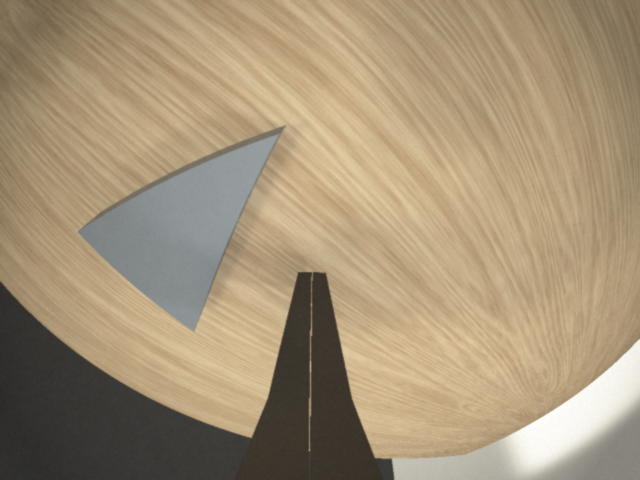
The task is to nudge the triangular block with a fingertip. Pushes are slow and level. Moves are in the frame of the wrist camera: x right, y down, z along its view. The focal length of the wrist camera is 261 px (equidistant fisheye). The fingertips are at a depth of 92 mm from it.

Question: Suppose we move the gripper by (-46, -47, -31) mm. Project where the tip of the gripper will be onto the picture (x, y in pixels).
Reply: (151, 132)

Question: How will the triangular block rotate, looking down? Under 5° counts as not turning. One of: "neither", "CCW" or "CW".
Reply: CCW

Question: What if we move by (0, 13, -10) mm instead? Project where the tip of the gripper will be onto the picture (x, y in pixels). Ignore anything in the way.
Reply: (311, 331)

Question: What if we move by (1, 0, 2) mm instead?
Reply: (313, 284)

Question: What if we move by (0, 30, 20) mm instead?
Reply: (313, 341)
